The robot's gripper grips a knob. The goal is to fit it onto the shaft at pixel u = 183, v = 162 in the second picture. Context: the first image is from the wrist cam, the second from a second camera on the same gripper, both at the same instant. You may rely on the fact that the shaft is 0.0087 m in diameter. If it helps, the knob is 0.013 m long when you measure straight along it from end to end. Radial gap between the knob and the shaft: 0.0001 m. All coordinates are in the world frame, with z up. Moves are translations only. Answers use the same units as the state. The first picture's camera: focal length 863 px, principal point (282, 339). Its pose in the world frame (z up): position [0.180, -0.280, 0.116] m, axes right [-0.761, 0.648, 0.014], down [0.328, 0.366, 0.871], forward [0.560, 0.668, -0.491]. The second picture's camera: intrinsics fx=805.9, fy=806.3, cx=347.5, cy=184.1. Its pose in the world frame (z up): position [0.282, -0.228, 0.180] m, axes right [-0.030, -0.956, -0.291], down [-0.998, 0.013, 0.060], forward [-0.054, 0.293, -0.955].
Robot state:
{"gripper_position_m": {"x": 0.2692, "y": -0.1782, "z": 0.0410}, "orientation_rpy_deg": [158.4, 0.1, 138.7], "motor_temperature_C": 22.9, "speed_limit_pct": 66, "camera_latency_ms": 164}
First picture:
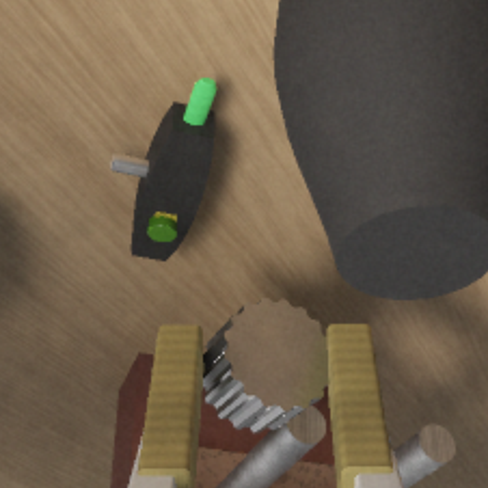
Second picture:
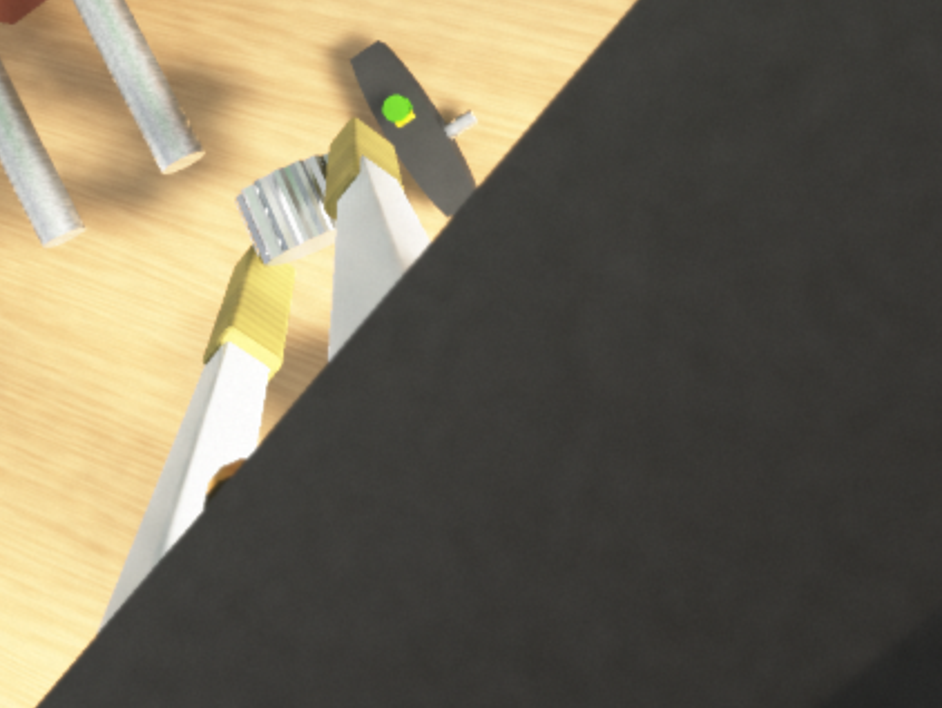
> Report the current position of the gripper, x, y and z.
{"x": 0.2692, "y": -0.1782, "z": 0.0410}
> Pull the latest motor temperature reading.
22.9 C
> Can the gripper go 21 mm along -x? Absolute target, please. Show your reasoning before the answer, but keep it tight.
Now at {"x": 0.2692, "y": -0.1782, "z": 0.0410}
Move by {"x": -0.0210, "y": 0.0000, "z": 0.0000}
x: 0.2692 - 0.0210 = 0.2482
y: -0.1782 + 0.0000 = -0.1782
z: 0.0410 + 0.0000 = 0.0410
Answer: {"x": 0.2482, "y": -0.1782, "z": 0.0410}
